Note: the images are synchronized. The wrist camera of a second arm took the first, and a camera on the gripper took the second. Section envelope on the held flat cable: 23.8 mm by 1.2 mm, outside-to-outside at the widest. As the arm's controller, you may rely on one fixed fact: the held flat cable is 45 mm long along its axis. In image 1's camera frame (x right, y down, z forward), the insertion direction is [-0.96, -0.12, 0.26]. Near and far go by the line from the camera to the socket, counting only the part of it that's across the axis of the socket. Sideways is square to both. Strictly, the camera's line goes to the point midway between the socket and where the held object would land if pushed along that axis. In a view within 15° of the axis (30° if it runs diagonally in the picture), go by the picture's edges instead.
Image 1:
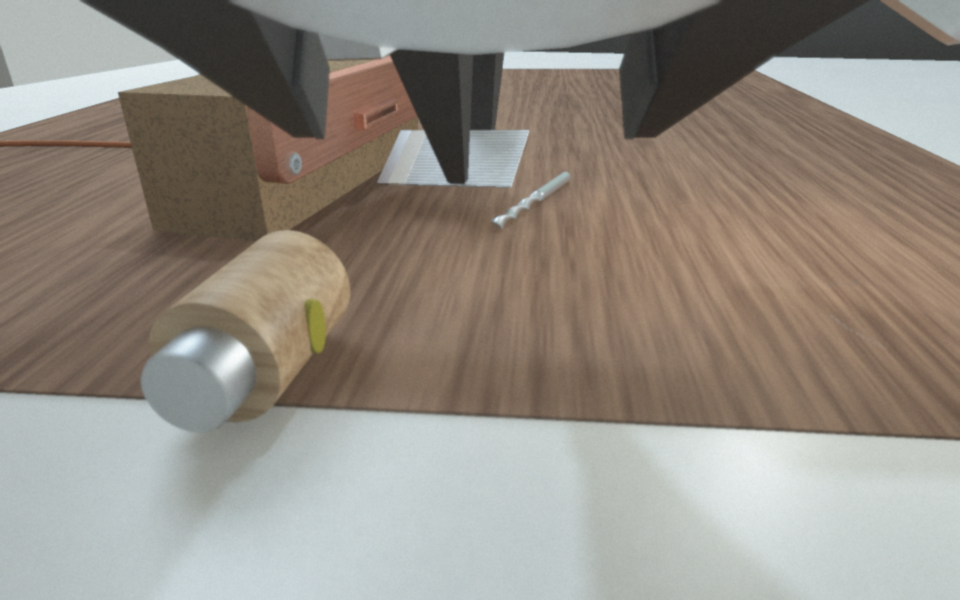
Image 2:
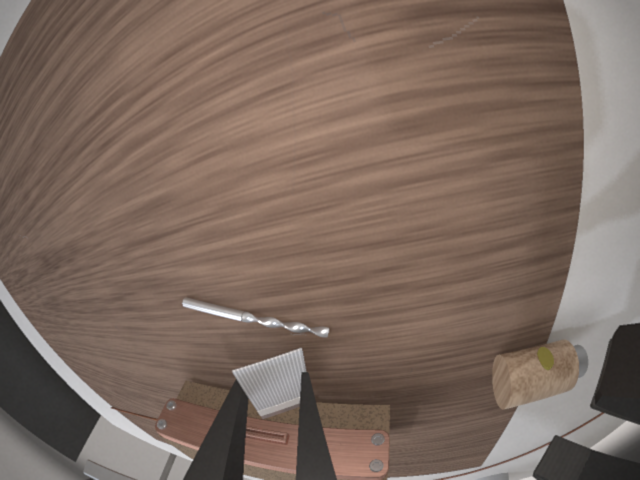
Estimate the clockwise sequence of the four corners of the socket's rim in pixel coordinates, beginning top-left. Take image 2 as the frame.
(234, 425), (283, 435), (282, 438), (233, 429)

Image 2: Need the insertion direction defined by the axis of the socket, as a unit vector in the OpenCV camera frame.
[0.12, 0.86, 0.50]

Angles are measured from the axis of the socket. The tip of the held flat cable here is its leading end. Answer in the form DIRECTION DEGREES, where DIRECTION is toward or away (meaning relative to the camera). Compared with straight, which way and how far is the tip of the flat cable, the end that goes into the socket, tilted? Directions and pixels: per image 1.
away 5

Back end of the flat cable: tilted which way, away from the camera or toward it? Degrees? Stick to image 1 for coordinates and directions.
Toward the camera, 5°

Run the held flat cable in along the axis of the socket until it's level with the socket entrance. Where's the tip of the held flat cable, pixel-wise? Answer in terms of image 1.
(369, 155)

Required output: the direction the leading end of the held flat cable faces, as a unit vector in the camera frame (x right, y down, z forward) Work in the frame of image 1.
[-0.93, -0.09, 0.36]

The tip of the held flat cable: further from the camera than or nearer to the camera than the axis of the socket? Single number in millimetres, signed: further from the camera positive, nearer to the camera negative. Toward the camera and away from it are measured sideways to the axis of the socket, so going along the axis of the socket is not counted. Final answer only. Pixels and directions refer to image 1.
-10.5

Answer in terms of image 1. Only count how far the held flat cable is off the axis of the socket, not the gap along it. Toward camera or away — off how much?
10.5 mm toward the camera.

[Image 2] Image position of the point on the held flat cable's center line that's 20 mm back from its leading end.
(279, 392)

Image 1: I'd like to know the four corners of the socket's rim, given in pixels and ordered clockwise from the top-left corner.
(367, 117), (396, 104), (397, 110), (367, 124)

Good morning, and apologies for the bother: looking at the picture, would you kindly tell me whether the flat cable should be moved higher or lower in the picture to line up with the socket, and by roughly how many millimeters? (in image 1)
Higher, by 14.0 mm

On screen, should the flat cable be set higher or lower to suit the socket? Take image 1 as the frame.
higher

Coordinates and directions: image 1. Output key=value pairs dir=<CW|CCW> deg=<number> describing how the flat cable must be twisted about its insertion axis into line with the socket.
dir=CW deg=31

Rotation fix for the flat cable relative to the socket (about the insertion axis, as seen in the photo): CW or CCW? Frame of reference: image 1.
CW

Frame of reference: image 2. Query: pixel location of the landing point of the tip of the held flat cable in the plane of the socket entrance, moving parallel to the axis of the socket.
(290, 416)

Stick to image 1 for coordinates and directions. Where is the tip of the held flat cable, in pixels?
(389, 157)

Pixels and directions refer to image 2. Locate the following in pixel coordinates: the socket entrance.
(257, 432)

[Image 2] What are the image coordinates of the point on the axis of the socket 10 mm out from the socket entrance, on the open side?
(251, 424)

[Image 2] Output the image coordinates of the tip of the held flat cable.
(287, 409)

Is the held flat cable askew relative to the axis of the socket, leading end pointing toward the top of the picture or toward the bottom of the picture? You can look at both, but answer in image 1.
down

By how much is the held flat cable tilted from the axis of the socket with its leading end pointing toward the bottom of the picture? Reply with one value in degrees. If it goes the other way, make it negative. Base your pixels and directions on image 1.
3

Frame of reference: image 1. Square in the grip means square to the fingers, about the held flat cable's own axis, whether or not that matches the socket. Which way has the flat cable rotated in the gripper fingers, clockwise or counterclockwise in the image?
Counterclockwise

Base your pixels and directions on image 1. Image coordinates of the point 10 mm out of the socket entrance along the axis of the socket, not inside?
(409, 115)

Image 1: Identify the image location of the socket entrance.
(382, 113)

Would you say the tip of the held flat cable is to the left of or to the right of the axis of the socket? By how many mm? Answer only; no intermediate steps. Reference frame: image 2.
17.4 mm right

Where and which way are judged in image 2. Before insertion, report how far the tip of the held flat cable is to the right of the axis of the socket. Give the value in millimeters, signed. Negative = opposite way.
17.4
